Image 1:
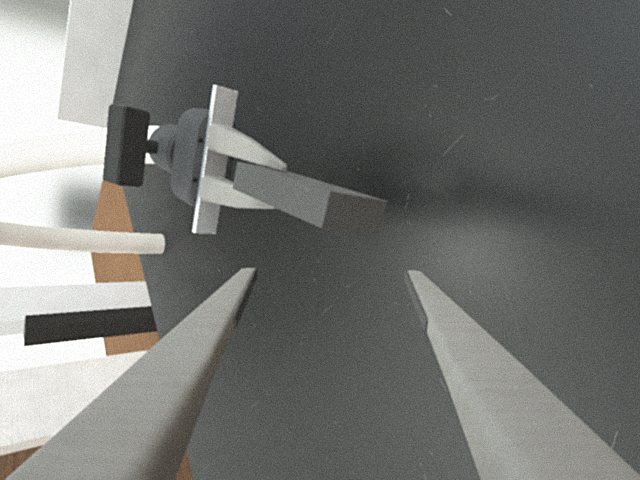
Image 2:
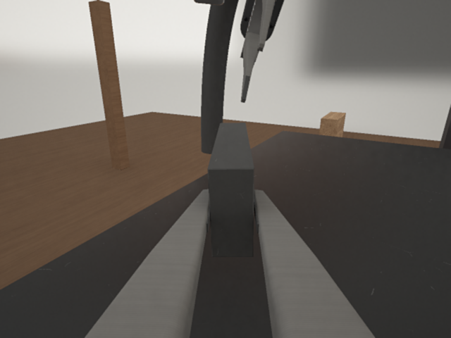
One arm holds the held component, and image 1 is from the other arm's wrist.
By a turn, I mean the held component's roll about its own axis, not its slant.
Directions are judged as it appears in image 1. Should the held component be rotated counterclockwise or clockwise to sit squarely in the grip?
counterclockwise

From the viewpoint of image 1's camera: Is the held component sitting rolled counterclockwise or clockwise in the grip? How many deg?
clockwise, 1.6 deg

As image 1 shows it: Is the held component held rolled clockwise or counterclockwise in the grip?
clockwise
